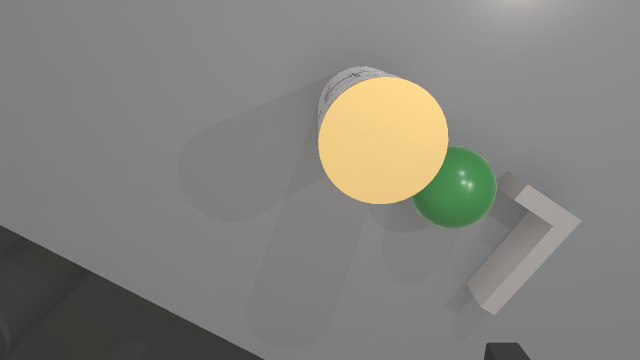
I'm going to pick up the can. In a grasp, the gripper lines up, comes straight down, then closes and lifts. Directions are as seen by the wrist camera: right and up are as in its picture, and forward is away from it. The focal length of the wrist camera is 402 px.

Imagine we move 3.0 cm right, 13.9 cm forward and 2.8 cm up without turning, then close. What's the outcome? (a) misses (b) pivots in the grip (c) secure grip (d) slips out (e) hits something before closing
a
